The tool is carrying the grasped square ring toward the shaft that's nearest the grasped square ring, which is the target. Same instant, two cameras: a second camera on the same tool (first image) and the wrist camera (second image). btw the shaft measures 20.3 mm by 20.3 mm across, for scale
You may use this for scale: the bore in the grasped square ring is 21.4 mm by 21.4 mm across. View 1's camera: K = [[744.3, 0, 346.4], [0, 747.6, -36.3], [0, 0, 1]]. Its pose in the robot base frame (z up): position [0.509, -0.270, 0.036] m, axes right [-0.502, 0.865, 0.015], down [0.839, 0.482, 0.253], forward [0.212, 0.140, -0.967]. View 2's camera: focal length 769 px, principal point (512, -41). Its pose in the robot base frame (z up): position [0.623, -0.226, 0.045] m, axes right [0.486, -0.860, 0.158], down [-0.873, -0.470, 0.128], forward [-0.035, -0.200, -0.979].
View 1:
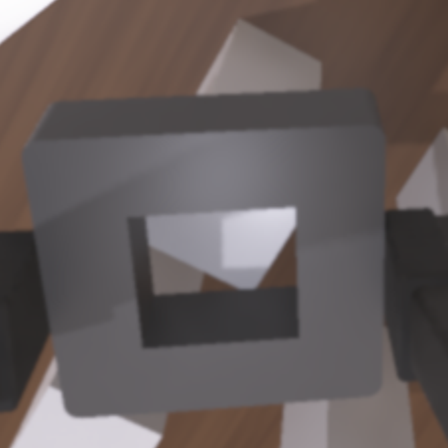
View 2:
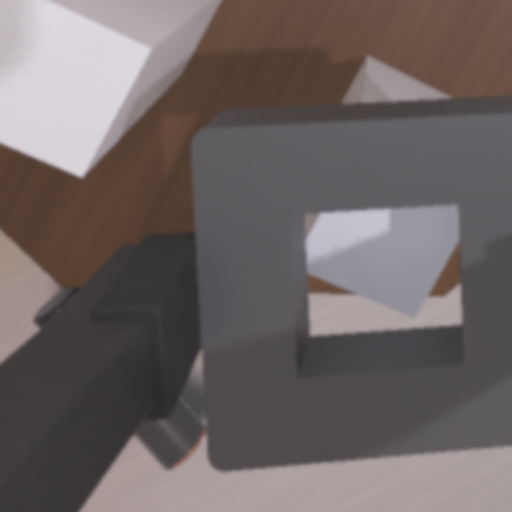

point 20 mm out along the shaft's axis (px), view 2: (387, 312)
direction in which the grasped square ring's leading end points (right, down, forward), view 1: [-0.08, -0.32, 0.94]
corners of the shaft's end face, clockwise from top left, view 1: (195, 132), (315, 193), (251, 294), (134, 238)
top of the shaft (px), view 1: (224, 216)
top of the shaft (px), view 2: (387, 234)
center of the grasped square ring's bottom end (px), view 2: (384, 256)
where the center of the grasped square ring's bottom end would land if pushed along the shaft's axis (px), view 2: (384, 239)
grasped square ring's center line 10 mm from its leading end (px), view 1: (216, 280)
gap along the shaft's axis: 4.9 mm
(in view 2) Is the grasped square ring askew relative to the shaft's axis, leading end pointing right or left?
right
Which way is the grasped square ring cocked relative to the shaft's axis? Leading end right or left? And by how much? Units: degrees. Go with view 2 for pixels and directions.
4 degrees right
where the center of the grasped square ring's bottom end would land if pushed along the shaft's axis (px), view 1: (227, 211)
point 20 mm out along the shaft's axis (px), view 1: (201, 308)
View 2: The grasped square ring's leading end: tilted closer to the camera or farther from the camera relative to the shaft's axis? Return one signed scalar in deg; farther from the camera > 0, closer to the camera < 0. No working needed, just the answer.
4
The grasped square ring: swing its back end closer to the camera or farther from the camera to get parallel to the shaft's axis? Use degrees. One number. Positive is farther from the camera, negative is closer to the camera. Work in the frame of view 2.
4
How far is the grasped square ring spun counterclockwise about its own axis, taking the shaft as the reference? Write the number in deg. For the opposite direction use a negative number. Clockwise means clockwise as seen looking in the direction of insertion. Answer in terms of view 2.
31
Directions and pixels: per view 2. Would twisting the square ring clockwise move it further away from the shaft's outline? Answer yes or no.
No
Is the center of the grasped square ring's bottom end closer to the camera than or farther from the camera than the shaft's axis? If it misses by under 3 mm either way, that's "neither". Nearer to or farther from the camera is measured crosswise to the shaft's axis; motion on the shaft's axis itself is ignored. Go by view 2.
neither
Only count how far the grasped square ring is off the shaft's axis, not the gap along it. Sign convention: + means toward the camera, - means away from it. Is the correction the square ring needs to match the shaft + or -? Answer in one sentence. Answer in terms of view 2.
The correction is +.
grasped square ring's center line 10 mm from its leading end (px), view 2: (378, 291)
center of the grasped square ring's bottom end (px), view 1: (222, 230)
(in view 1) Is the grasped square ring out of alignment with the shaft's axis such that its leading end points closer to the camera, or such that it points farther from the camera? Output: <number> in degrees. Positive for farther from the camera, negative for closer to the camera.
-3
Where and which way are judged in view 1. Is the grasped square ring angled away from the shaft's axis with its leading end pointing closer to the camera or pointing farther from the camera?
closer
